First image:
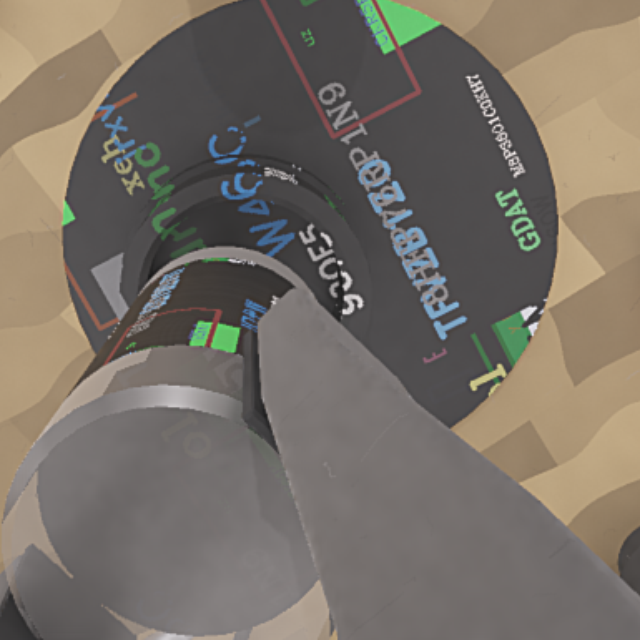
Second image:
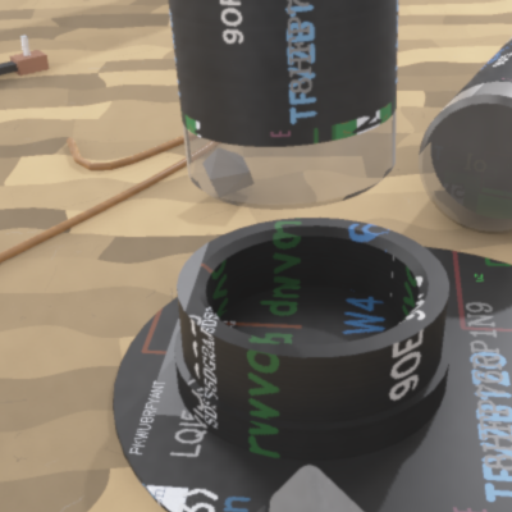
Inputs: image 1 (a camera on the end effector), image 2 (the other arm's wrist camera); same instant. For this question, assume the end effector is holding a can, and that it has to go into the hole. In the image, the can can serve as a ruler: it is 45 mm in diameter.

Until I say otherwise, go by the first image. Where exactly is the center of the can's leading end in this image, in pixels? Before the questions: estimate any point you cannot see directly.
(227, 343)

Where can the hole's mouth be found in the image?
(244, 298)

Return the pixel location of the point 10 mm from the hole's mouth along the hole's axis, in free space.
(244, 309)

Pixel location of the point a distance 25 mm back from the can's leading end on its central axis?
(217, 381)

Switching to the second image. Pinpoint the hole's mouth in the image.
(311, 279)

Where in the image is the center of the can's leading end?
(291, 170)

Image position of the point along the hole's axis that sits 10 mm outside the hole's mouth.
(311, 241)

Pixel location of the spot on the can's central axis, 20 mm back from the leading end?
(286, 79)

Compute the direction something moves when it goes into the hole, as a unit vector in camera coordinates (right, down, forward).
[0.04, 0.81, 0.59]

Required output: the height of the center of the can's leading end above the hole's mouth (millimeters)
27.7

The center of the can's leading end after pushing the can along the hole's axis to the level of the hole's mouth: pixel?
(291, 279)

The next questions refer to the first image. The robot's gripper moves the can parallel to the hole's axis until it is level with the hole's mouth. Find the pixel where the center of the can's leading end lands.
(229, 309)

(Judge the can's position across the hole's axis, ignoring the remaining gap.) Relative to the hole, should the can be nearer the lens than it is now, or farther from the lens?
Nearer

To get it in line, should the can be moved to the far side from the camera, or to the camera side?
To the camera side, 2.9 mm.

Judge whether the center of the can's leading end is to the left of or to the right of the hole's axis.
left

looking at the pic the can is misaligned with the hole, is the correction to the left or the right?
to the right

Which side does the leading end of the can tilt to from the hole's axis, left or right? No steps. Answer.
right

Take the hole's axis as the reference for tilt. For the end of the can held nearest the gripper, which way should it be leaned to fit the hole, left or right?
right

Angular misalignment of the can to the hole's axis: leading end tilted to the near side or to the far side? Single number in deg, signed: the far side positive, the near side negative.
1

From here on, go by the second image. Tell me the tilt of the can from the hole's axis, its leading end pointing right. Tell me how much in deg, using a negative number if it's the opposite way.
2
